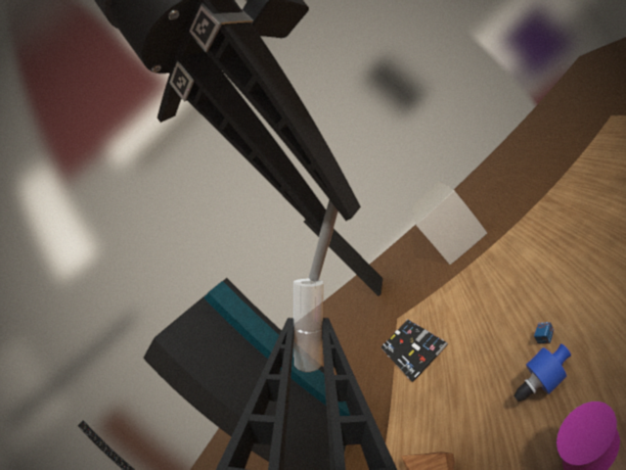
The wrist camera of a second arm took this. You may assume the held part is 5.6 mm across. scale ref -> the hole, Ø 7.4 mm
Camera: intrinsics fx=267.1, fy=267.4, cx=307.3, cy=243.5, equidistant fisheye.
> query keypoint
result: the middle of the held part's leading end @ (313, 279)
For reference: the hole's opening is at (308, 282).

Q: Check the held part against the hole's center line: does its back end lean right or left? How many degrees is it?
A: Right, 13°
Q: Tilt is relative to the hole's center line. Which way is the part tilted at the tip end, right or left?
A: Left
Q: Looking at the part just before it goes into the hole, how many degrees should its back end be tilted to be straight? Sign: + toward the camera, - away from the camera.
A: -15°
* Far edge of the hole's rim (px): (308, 280)
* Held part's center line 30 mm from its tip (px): (328, 224)
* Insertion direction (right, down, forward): [-0.01, 0.99, 0.11]
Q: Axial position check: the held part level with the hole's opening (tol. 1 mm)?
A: Yes
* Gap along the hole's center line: 0.9 mm
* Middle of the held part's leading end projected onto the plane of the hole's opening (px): (313, 281)
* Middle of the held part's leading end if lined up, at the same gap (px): (308, 280)
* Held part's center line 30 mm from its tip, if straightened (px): (314, 220)
